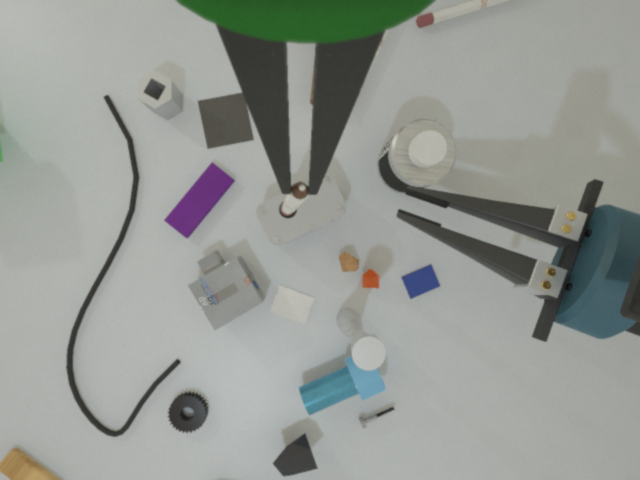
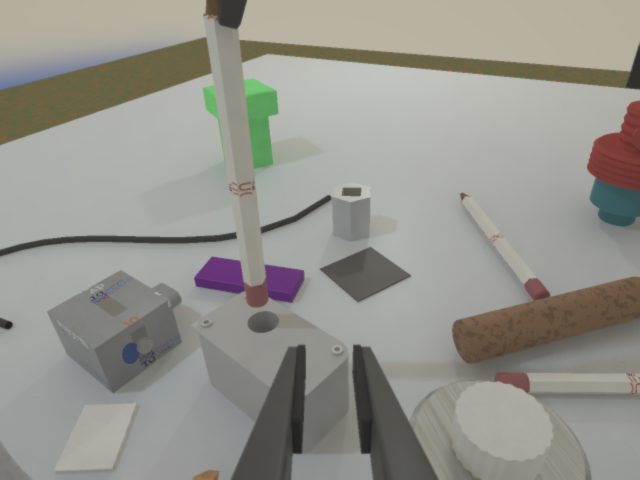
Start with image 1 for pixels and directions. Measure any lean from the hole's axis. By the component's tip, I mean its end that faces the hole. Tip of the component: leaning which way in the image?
Left
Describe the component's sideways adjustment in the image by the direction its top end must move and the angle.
Left, 5°
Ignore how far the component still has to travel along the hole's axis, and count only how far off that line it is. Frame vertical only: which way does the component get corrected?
Toward the top
